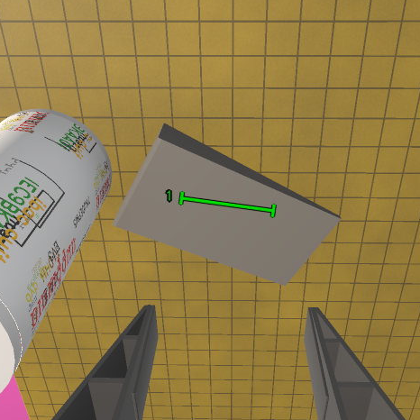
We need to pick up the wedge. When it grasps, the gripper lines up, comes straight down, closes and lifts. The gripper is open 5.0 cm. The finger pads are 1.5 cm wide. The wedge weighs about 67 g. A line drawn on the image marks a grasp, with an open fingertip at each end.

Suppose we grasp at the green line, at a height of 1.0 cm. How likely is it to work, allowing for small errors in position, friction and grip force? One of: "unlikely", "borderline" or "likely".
unlikely
